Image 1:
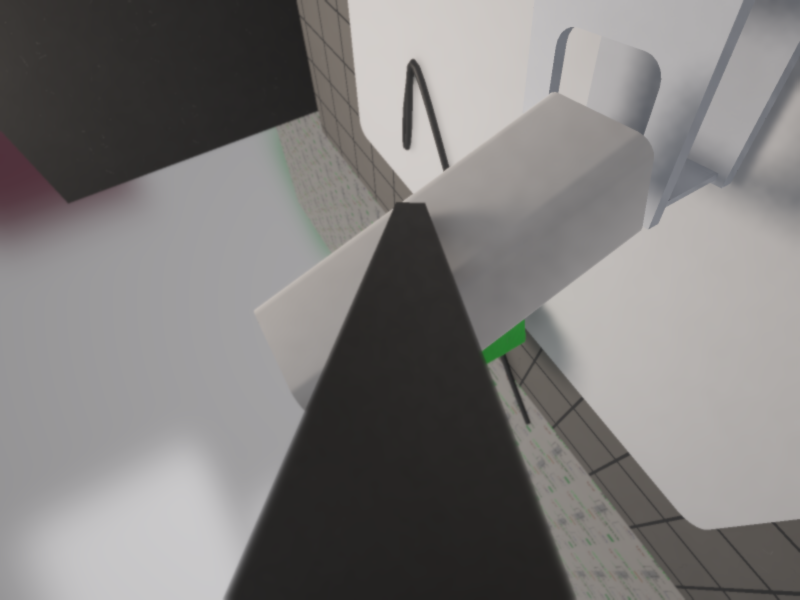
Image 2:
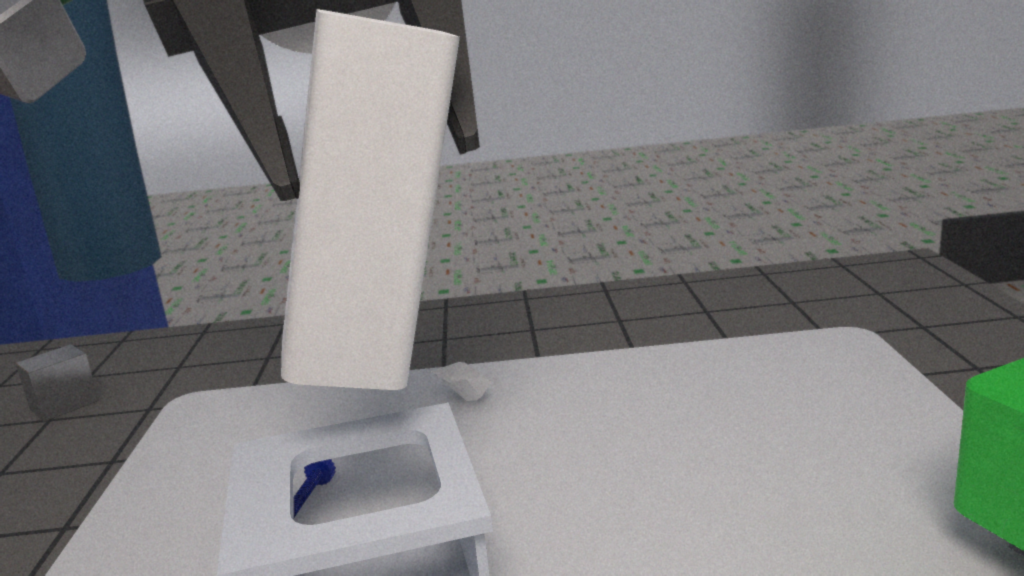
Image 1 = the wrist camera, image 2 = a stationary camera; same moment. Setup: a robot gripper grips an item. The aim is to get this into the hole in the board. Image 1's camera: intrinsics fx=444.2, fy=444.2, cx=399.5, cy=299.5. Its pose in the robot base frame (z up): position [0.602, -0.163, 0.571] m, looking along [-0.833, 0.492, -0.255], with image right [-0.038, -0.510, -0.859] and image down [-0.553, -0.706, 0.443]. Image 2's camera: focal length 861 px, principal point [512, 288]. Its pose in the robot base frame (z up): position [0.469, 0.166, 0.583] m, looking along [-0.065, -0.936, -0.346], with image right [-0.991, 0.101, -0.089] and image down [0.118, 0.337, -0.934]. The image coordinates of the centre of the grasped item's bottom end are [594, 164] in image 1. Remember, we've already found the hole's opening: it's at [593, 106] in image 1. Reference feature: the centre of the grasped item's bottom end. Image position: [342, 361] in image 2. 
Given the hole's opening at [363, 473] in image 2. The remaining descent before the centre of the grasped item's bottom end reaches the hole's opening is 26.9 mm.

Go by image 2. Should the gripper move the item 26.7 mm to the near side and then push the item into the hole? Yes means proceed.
No. Swing the item's back end 15° left, pivoting on its tip. Then make that move, and slide it straight in.
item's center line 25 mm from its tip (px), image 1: [530, 212]
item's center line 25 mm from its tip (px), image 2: [352, 290]
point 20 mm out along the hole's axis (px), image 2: [353, 416]
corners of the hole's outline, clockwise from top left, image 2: [290, 452], [423, 426], [445, 497], [289, 530]
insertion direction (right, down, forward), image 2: [0.09, 0.93, 0.35]
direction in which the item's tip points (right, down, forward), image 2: [-0.17, 0.94, 0.29]
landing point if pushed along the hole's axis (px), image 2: [355, 433]
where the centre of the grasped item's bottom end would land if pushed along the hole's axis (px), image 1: [656, 134]
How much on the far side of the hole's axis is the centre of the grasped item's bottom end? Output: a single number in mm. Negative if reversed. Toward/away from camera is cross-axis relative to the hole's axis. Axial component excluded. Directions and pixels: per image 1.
-20.1
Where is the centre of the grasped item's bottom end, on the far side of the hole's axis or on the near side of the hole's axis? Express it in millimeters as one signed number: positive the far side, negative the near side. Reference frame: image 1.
-20.1
